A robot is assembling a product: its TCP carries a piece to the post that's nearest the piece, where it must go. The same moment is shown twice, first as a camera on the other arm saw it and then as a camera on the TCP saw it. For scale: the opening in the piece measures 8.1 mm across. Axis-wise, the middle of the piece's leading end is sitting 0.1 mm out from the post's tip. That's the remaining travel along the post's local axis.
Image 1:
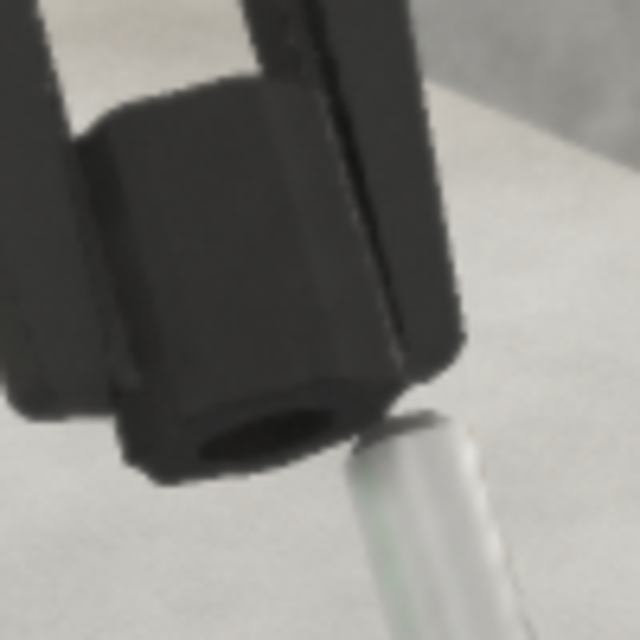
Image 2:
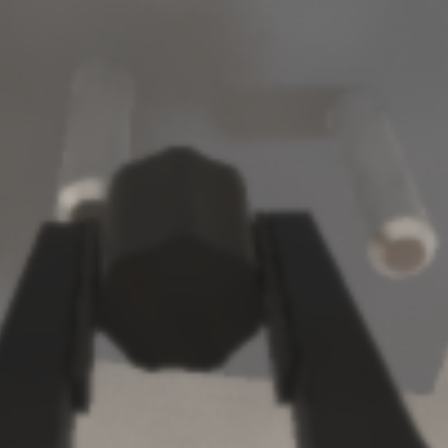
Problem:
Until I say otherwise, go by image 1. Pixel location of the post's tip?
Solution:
[399, 426]
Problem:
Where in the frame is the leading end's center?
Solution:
[268, 435]
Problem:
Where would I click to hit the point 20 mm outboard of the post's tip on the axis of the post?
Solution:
[307, 111]
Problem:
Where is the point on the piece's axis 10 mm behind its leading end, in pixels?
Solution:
[222, 270]
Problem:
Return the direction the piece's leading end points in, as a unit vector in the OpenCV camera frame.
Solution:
[0.26, 0.91, -0.33]
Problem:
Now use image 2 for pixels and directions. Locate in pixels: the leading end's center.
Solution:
[176, 211]
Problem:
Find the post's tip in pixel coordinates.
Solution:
[91, 217]
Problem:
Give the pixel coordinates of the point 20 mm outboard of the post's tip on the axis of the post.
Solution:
[83, 325]
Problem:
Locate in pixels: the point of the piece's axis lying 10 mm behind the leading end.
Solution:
[178, 261]
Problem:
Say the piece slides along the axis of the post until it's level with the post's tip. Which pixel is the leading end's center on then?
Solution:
[176, 210]
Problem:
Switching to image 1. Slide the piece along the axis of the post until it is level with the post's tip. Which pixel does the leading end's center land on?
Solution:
[269, 438]
